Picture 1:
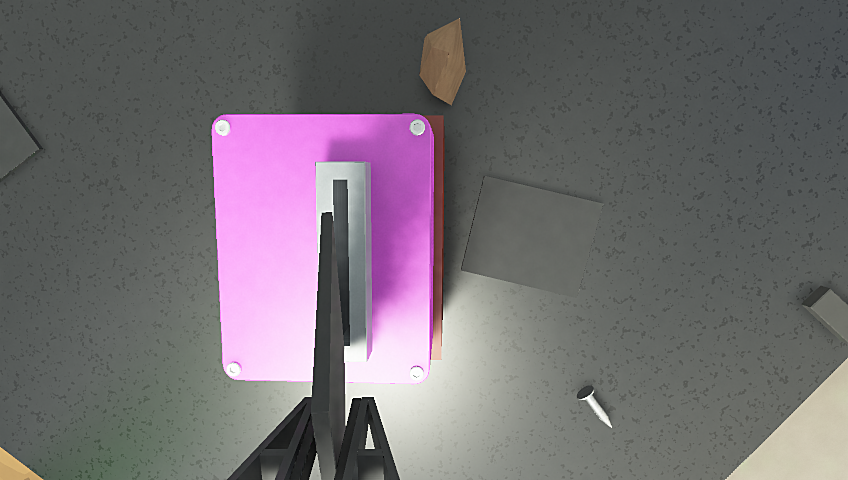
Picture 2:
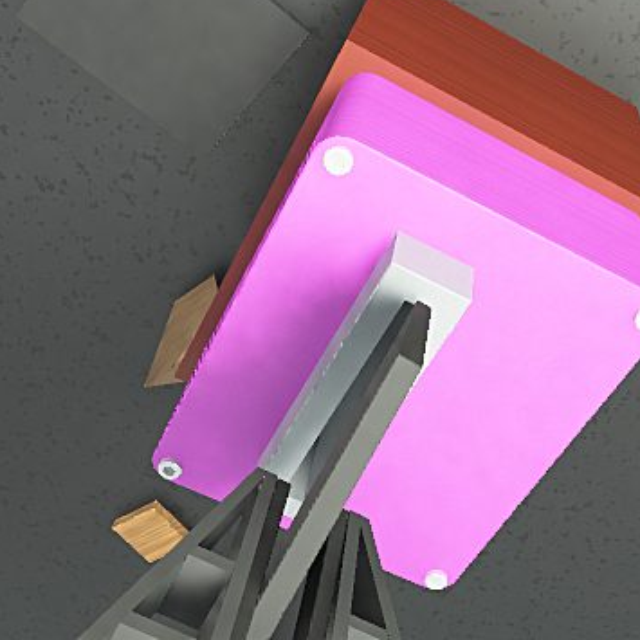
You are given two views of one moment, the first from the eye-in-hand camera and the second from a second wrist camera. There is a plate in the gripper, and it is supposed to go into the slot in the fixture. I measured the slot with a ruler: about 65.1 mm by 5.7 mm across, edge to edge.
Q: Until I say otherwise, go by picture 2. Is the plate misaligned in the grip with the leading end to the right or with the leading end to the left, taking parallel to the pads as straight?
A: right
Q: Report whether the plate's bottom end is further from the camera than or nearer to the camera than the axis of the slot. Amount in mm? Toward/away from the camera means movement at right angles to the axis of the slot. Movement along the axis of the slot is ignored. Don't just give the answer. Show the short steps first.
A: Picture 2: leading end at x=350, y=434, slot at x=350, y=408
Picture 1: leading end at x=334, y=287, slot at x=341, y=264
Let g be the gap along the axis, d the offset away from picture 2's camera, and s the offset to the right in picture 2
s ≈ 1.4 mm
In picture 2 it looks 5.2 mm out along the axis: 0.66 g + 0.75 d = 5.2
In picture 1 it looks 4.8 mm across the axis (down is positive): -0.92 d - 0.39 s = 4.8
Solving: g = 14.5 mm, d = -5.8 mm
Answer: 5.8 mm nearer
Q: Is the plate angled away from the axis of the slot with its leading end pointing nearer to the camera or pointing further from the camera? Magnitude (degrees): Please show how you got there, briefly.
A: If it were straight, the plate would be seen about 43° from end-on
It's seen about 15° from end-on
Its tail end leans 43 - 15 = 28° nearer to the camera, so its leading end points further from the camera
Answer: 28° further
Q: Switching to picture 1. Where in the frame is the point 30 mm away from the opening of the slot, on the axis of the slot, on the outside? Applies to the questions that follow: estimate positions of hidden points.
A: x=321, y=280
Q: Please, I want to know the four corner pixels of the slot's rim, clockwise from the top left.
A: x=332, y=179, x=347, y=179, x=350, y=345, x=335, y=345
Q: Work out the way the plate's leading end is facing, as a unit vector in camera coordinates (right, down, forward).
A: [-0.14, -0.55, 0.82]
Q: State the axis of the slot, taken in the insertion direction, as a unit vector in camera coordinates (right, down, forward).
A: [0.05, -0.12, 0.99]
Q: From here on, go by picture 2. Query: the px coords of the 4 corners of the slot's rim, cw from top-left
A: x=405, y=299, x=428, y=311, x=302, y=502, x=281, y=493
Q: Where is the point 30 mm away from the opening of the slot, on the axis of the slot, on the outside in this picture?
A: x=327, y=509
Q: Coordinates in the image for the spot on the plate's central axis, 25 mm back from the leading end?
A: x=336, y=467
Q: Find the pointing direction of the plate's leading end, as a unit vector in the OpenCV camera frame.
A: [-0.01, 0.02, 1.00]
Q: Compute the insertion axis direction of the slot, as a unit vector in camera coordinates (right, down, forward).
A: [0.04, -0.46, 0.88]
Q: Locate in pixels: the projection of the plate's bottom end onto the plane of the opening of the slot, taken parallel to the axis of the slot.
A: x=360, y=390
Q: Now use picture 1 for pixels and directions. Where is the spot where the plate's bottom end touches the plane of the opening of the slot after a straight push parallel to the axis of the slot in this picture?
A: x=342, y=279
